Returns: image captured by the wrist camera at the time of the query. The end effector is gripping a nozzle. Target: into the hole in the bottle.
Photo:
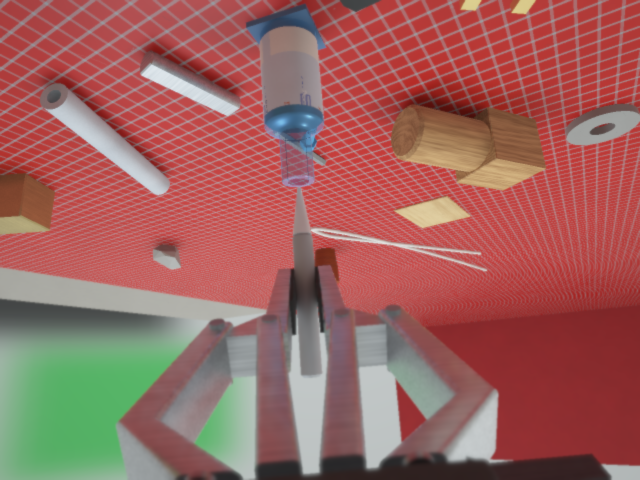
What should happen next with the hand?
It's lined up and straight, so push it straight in.
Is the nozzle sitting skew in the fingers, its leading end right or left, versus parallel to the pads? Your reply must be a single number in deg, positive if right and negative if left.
0
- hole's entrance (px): [298, 182]
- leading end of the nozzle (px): [299, 188]
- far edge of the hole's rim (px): [298, 185]
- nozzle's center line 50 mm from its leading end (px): [307, 308]
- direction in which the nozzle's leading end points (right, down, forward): [-0.07, -0.97, 0.22]
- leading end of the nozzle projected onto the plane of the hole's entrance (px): [298, 182]
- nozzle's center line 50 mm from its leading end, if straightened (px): [308, 308]
